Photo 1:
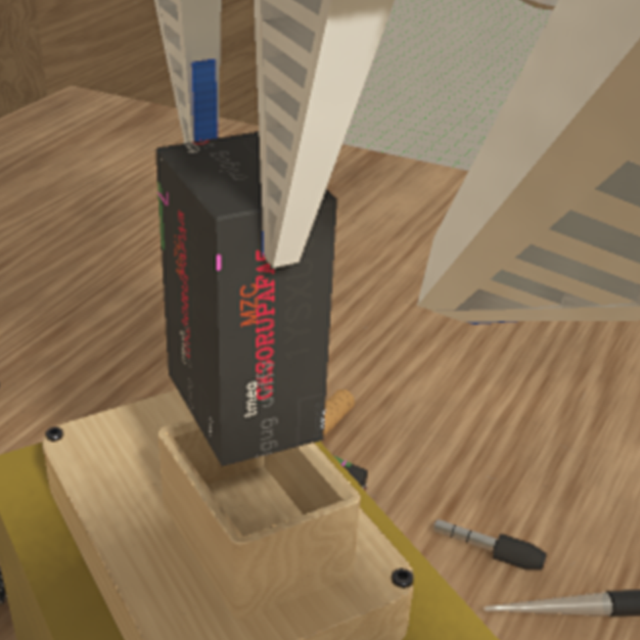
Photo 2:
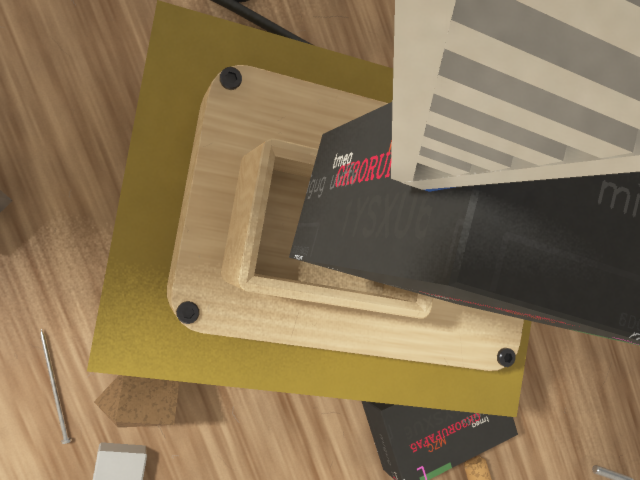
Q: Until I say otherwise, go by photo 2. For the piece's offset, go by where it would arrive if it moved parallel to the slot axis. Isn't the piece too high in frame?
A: Yes

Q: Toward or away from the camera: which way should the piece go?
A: Toward the camera

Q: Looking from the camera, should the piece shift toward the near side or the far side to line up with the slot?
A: Near side

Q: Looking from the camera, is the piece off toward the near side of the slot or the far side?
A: Far side

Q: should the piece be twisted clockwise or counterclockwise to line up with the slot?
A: counterclockwise

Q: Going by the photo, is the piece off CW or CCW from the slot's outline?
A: It's off 5° CW.

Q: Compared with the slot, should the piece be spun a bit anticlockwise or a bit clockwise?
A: anticlockwise
